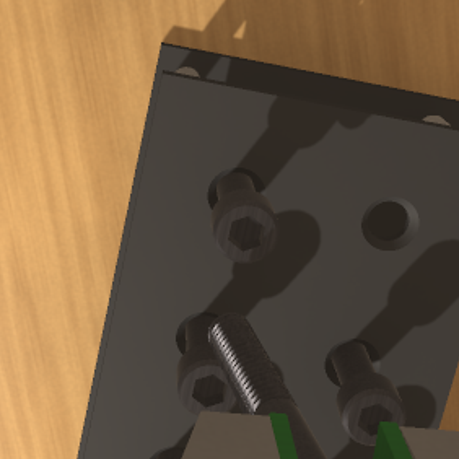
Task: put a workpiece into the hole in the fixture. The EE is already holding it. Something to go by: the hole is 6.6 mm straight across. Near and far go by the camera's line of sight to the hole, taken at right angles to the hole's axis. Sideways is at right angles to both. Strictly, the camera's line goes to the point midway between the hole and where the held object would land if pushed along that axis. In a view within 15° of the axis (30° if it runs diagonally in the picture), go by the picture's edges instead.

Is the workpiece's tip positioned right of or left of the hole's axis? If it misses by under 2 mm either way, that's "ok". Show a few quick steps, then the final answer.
Tip at (228, 331), hole at (390, 224)
Gap along the axis ≈ 20.5 mm
Pushed straight in, it lands at (217, 265)
Its miss has a component of 175.4 px left
Scale that way ≈ 6.43 px/mm
Offset = 175.4 / 6.43 = 27.3 mm
Final answer: left
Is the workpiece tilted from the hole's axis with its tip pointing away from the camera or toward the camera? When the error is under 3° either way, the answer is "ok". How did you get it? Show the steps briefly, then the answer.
Tip at (228, 331)
10 mm back along its center line: (250, 373)
If it were straight, that would be at (235, 372)
The difference has a component of 7.2 px away from the camera
At about 7.41 px/mm, that's 7.2 / 7.41 = 1.0 mm
Its back end leans asin(1.0 / 10) = 6° that way, so its tip points toward the camera
Final answer: toward
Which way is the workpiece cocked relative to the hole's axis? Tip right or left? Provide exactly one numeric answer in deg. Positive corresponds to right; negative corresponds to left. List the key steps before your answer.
Tip at (228, 331)
10 mm back along its center line: (250, 373)
If it were straight, that would be at (235, 372)
The difference has a component of 13.7 px right
At about 8.1 px/mm, that's 13.7 / 8.1 = 1.7 mm
Its back end leans asin(1.7 / 10) = 10° that way, so its tip points left
Final answer: -10
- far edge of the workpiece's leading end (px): (235, 348)
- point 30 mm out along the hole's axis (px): (454, 318)
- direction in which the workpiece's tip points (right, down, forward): [-0.21, -0.23, 0.95]
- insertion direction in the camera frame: [-0.01, -0.21, 0.98]
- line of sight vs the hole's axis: 27°
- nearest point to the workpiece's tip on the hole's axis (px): (430, 283)
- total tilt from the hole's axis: 11°
